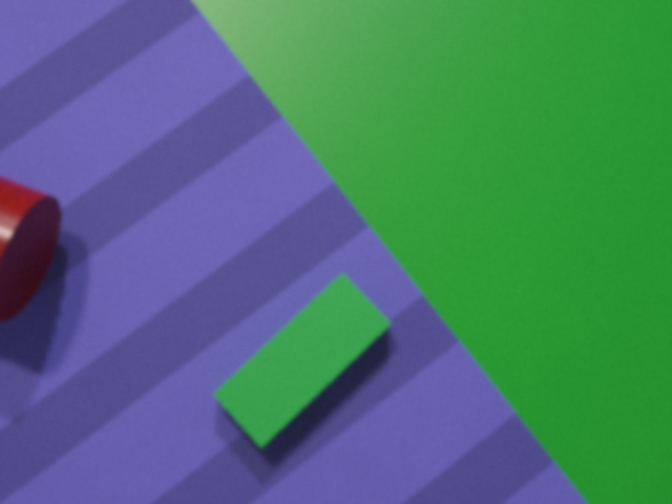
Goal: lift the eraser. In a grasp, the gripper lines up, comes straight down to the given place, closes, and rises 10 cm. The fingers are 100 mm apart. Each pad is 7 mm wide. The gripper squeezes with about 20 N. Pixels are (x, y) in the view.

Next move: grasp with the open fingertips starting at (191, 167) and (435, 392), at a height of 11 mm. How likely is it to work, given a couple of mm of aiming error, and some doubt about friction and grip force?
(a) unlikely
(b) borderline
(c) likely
b
